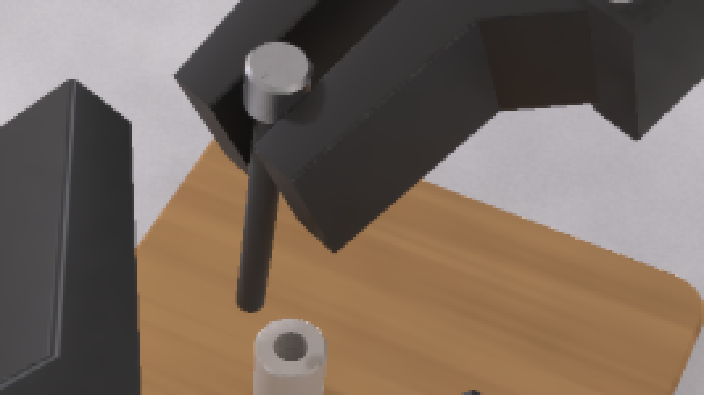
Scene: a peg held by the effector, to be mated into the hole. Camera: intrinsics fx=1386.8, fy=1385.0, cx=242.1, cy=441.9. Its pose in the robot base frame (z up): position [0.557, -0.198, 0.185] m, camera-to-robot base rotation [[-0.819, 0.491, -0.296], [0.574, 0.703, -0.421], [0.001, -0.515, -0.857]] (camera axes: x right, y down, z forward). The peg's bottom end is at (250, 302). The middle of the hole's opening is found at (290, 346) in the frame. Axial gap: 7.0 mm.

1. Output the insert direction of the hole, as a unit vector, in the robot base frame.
[0.00, 0.00, -1.00]
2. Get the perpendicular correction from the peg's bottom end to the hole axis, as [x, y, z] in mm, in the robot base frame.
[-3.4, 5.7, 0.0]
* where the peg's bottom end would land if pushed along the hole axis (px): (249, 331)
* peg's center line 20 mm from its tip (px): (260, 219)
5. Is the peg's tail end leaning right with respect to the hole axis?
yes
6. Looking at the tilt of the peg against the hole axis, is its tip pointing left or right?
left
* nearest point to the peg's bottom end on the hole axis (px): (292, 318)
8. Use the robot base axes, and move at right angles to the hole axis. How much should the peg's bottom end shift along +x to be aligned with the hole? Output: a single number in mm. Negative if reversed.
-3
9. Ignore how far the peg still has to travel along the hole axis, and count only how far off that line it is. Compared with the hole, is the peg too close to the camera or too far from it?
Too far
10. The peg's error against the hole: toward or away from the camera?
Away
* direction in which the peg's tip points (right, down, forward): [-0.06, 0.45, 0.89]
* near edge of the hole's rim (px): (290, 361)
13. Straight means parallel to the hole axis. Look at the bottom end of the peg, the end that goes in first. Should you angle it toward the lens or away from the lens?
toward
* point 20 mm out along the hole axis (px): (295, 261)
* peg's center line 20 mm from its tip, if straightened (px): (250, 210)
